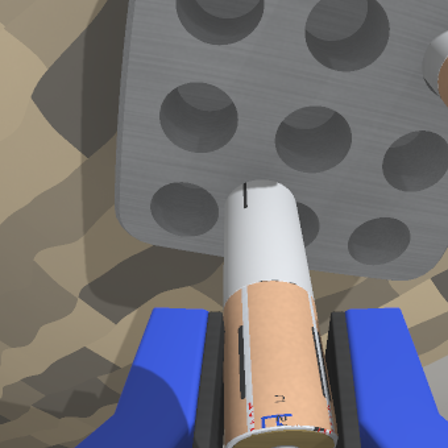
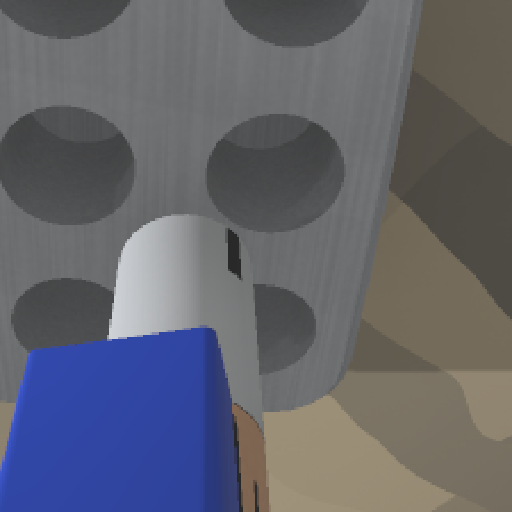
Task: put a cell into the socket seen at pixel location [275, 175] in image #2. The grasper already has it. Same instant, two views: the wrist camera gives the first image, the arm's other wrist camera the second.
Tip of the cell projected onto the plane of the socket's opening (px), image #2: [184, 231]
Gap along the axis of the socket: 7 mm
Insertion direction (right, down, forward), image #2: [0.01, -0.56, 0.83]
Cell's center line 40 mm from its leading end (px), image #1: [276, 385]
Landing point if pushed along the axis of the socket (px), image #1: [260, 187]
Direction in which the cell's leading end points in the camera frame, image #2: [0.03, -0.52, 0.86]
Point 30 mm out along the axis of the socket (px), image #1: [292, 336]
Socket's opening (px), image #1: [285, 227]
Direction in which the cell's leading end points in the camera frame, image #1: [-0.08, -0.56, 0.82]
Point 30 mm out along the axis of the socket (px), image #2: [307, 368]

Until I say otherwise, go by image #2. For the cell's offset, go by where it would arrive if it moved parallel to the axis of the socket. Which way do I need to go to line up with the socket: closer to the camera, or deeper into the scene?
Closer to the camera.

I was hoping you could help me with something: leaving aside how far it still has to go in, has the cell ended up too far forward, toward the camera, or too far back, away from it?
back
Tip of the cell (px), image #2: [184, 269]

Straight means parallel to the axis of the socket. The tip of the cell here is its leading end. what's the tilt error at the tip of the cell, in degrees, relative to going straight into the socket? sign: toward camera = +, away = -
-3°
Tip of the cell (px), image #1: [260, 208]

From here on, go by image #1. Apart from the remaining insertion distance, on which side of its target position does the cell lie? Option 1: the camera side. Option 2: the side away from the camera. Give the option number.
1

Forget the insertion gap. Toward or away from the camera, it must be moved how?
Away from the camera
